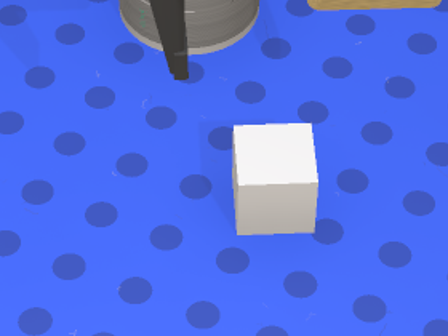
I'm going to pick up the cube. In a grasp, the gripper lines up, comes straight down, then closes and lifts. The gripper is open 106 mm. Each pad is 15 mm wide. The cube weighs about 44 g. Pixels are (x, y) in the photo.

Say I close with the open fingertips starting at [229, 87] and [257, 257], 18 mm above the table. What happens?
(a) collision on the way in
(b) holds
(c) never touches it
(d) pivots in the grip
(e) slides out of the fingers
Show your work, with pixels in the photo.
Way in: clear.
The fingers overlap it by 19 mm from their tips.
Width at the pads: 37 mm
Once gripped, the pads press on it head-on.
Weight: about 44 g
Center of mass: [273, 179], 15 mm horizontally from the middle of where it's gripped
The pads can hold that.
Answer: b
